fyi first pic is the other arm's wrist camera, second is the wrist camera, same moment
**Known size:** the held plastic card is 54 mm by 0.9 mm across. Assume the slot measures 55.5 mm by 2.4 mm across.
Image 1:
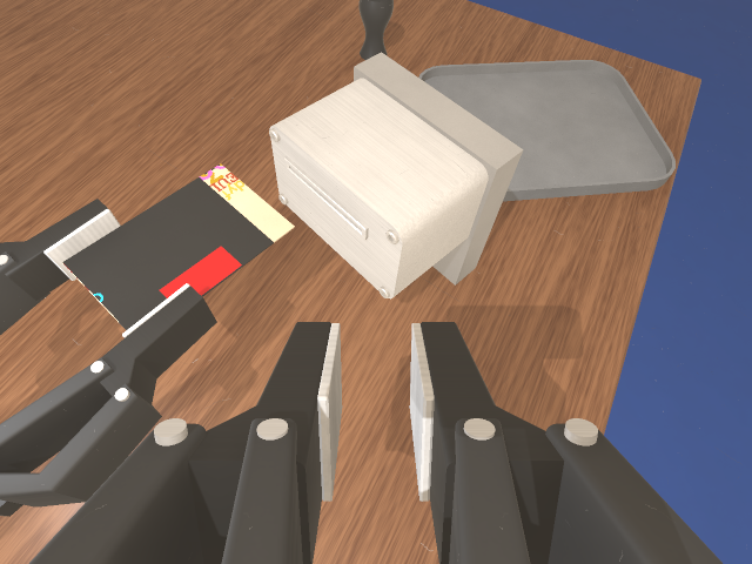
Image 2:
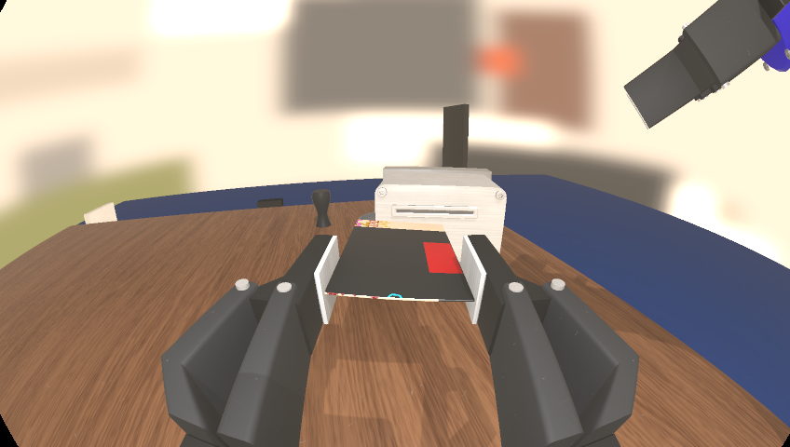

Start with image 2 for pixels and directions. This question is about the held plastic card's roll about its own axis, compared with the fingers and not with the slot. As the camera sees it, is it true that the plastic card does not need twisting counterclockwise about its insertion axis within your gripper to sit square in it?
No
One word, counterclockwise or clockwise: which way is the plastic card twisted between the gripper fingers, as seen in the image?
clockwise
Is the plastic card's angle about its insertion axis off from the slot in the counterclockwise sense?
No.
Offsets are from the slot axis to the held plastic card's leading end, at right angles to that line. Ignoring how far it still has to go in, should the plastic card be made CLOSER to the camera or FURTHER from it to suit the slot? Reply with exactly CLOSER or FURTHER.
CLOSER
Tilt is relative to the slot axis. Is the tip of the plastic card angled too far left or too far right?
Too far left
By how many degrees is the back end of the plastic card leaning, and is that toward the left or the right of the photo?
5°, toward the right.
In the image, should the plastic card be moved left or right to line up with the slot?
Right
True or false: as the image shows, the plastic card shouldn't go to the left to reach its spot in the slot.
True
